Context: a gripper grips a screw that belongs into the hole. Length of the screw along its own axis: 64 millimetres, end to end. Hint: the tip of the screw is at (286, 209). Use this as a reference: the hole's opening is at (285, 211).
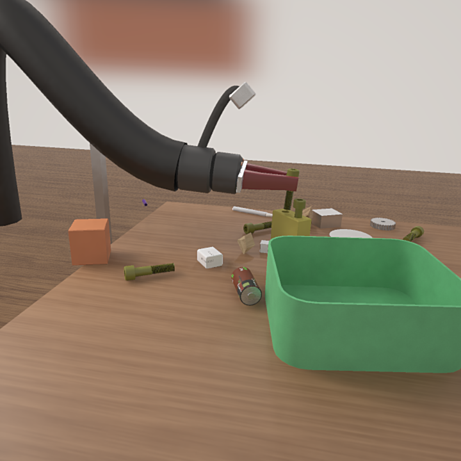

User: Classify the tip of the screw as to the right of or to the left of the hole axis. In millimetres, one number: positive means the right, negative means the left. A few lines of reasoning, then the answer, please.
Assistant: Leading end at (286, 209), hole at (285, 211)
Gap along the axis ≈ 6.1 mm
Pushed straight in, it lands at (286, 212)
Its miss has a component of 1.2 px to the right
Scale that way ≈ 0.63 px/mm
Offset = 1.2 / 0.63 = 1.9 mm
Final answer: 1.9
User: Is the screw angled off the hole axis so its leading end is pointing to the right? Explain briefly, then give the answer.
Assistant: Leading end at (286, 209)
50 mm back along its center line: (292, 178)
If it were straight, that would be at (289, 178)
The difference has a component of 2.7 px to the right
At about 0.66 px/mm, that's 2.7 / 0.66 = 4.1 mm
Its upper end leans asin(4.1 / 50) = 5° that way, so its leading end points to the left
Final answer: No
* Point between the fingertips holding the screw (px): (296, 182)
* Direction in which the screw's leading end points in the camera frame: [-0.11, 0.93, 0.35]
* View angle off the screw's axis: 74°
